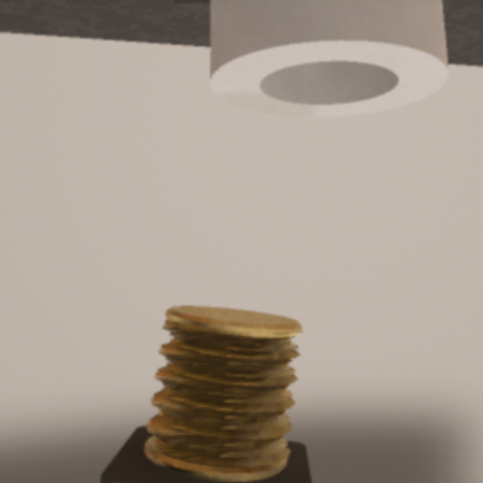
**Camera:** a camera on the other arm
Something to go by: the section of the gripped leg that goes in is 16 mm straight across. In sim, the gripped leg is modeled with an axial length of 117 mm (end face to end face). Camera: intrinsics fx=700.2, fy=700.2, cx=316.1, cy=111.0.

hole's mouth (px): [329, 84]
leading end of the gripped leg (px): [235, 314]
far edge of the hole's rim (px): [325, 104]
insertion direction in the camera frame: [-0.04, -0.96, 0.28]
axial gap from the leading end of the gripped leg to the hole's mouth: 27.2 mm
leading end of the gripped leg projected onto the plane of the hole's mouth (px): [234, 84]

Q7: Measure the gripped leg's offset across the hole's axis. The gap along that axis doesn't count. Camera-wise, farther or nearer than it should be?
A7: Nearer

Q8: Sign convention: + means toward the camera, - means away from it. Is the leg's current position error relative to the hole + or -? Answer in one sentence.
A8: The error is +.

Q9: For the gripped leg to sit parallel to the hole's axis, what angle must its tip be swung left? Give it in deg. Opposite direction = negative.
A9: 8

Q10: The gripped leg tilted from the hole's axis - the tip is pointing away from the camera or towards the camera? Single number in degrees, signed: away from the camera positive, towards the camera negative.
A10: -5

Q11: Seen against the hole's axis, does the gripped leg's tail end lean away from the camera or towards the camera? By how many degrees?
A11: 5° away
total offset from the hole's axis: 11.8 mm
